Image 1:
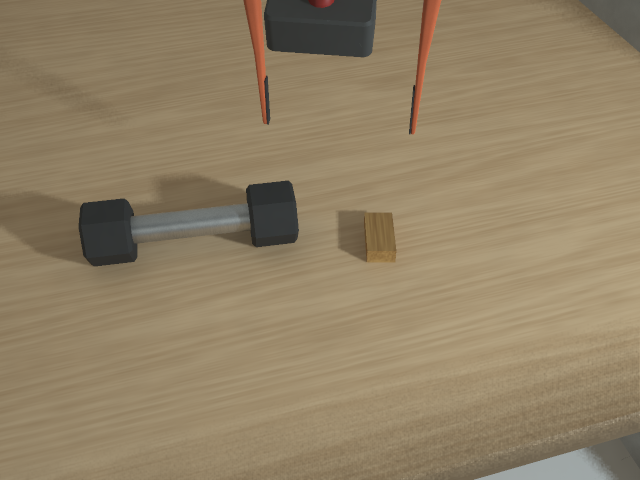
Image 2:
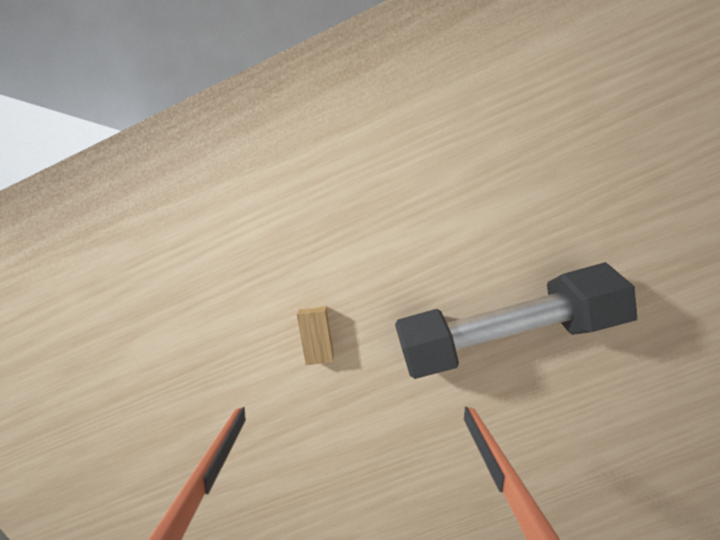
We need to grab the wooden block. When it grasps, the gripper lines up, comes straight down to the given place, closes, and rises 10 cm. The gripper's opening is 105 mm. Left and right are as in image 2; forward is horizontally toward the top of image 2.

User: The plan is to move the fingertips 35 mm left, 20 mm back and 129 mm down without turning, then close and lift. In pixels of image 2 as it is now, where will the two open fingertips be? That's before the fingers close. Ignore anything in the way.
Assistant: [258, 335] and [374, 336]

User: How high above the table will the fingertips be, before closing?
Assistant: 7 mm

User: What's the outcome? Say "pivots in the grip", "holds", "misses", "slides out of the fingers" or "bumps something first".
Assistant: holds

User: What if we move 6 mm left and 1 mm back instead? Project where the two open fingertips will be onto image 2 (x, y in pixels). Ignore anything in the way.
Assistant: [233, 415] and [451, 414]
